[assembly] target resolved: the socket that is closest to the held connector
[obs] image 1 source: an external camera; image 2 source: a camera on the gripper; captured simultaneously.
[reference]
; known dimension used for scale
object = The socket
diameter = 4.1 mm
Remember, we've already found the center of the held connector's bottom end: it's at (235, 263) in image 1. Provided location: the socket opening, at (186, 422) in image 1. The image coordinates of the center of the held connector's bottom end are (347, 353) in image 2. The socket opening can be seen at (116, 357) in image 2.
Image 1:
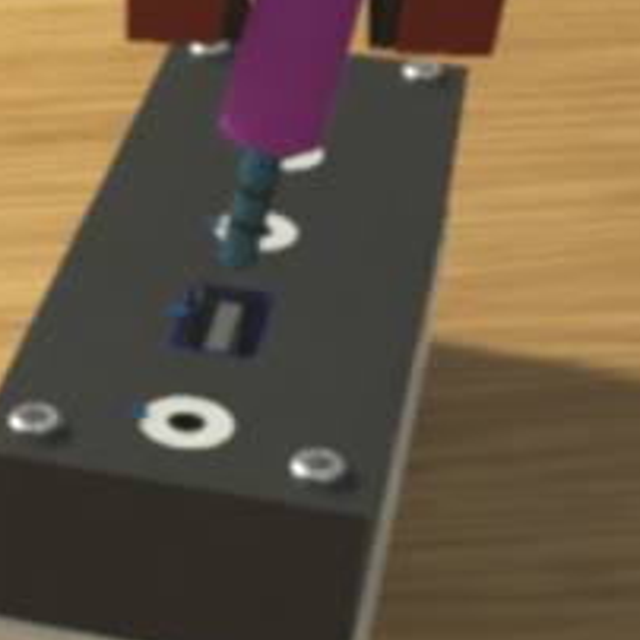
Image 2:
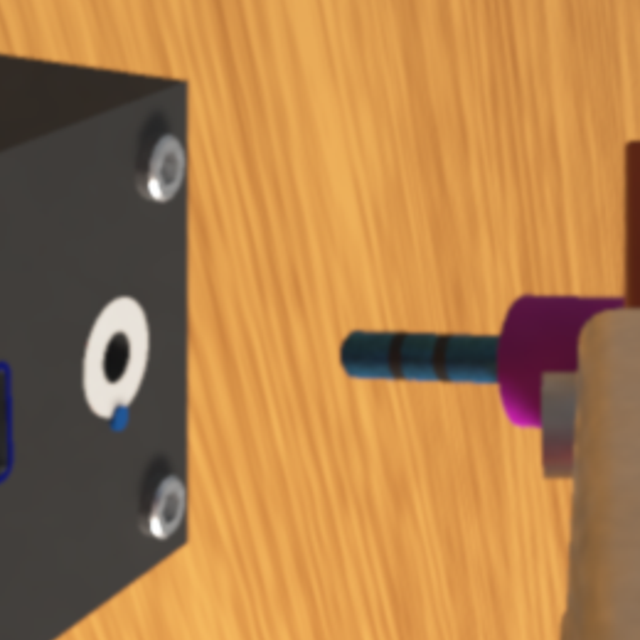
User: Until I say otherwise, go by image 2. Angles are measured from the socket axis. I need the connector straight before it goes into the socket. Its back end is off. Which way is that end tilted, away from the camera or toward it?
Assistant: Toward the camera.

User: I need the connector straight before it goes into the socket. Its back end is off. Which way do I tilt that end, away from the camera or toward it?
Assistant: Away from the camera.

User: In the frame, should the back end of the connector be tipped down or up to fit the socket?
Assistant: down

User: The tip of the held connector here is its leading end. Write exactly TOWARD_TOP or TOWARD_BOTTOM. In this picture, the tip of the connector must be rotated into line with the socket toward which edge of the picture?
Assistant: TOWARD_TOP

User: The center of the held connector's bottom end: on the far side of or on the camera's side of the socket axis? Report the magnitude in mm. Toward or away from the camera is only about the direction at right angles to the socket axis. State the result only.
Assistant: 0.7 mm to the camera's side

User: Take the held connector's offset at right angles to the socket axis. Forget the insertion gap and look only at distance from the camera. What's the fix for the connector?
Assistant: Move it away from the camera.
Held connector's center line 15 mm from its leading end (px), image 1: (274, 121)
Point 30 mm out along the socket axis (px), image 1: (211, 150)
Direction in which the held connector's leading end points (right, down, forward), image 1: [-0.12, 0.82, 0.56]
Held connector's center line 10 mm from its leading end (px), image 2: (472, 358)
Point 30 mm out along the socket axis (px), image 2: (484, 425)
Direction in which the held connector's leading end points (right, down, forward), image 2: [-0.93, -0.03, 0.36]
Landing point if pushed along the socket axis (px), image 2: (119, 313)
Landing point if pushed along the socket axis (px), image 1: (219, 431)

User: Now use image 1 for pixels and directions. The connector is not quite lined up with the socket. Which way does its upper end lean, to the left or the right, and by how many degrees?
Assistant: To the right, 8°

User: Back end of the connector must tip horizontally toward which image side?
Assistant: Left
